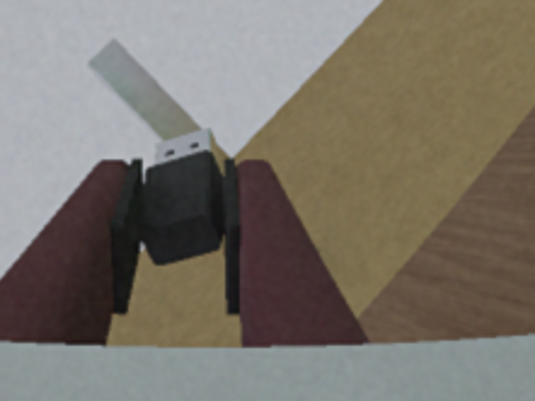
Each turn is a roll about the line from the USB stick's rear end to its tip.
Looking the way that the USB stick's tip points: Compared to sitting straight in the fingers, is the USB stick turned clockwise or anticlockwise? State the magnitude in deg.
20° anticlockwise
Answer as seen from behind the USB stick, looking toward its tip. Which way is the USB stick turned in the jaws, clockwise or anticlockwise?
Anticlockwise
